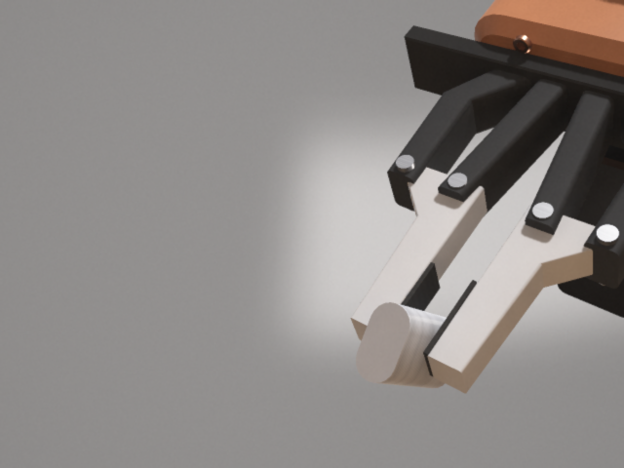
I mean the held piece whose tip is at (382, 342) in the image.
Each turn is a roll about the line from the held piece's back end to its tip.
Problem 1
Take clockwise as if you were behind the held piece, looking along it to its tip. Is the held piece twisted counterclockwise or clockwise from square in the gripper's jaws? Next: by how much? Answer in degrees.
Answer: 2 degrees clockwise
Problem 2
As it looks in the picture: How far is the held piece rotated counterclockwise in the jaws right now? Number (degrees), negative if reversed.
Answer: 2
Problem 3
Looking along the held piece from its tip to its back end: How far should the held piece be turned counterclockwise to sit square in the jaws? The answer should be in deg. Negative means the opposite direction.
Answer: -2
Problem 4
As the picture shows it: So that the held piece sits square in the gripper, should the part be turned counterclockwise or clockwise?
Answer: clockwise
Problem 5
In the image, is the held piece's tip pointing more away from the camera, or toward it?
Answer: toward
